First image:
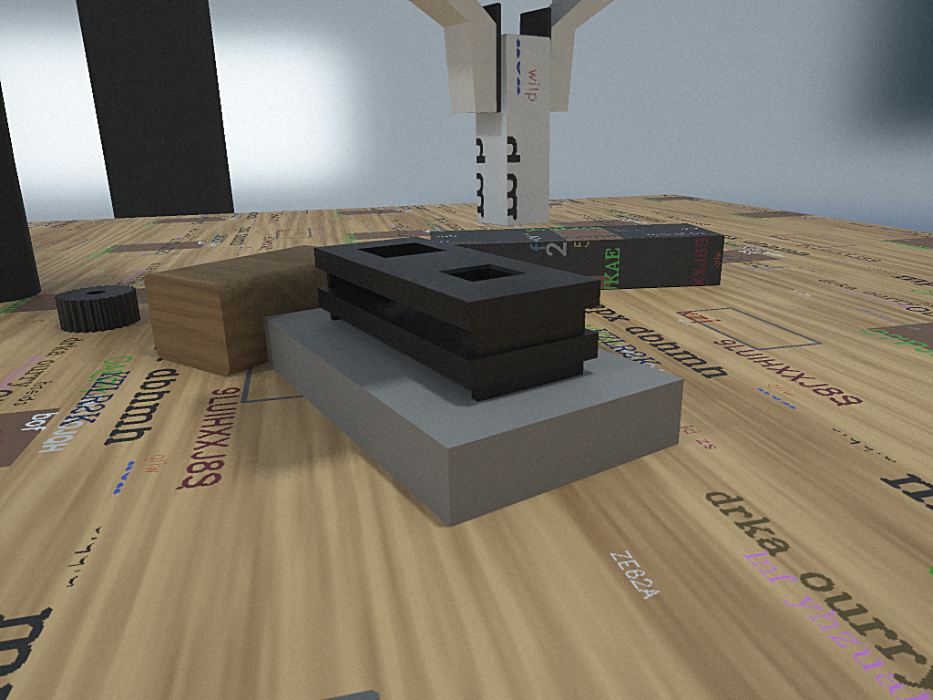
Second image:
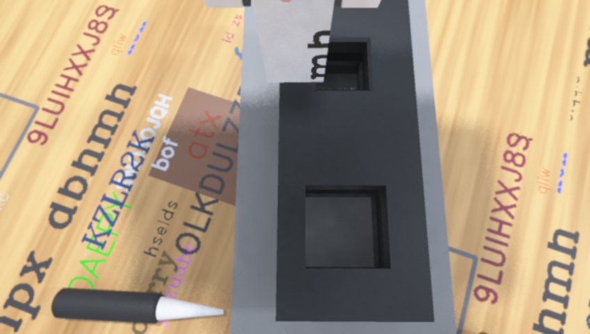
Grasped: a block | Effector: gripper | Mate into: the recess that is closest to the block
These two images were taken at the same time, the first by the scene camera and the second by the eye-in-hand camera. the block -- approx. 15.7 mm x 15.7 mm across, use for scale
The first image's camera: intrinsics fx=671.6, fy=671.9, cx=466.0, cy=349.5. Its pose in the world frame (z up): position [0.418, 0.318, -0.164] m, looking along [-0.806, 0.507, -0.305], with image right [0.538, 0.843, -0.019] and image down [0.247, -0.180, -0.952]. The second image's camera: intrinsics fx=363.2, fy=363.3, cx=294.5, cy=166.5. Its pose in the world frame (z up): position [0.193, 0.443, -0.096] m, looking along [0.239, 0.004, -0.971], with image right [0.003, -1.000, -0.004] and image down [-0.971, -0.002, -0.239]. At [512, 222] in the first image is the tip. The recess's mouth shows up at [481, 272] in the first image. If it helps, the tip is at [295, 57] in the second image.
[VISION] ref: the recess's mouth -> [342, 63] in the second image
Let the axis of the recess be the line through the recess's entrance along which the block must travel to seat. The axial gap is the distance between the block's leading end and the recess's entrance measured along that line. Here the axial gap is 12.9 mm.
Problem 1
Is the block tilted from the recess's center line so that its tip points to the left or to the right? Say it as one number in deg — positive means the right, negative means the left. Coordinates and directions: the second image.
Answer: 0

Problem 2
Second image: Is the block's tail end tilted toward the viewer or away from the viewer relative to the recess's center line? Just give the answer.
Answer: toward

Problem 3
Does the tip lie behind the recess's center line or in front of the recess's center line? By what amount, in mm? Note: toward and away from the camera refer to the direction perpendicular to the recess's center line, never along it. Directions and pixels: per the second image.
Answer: in front, 7.1 mm

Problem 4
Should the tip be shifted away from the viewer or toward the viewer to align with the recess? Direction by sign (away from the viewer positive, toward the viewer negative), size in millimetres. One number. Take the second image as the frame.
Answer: 7.1

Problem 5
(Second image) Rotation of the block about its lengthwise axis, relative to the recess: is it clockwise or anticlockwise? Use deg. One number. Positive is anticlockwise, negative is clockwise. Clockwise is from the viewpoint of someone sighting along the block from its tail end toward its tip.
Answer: 1
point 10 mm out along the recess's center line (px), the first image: [481, 238]
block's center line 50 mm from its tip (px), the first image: [512, 47]
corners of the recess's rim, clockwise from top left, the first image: [442, 271], [489, 264], [522, 273], [473, 280]
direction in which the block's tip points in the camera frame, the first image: [0.02, 0.96, 0.28]
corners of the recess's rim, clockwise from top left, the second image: [315, 40], [367, 40], [369, 87], [315, 87]
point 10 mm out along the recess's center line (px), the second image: [346, 46]
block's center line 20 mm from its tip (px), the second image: [293, 13]
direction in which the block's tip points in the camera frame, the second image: [0.02, 0.21, 0.98]
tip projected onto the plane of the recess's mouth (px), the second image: [295, 78]
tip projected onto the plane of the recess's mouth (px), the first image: [512, 263]

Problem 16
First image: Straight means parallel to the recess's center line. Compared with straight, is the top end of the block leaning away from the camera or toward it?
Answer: Away
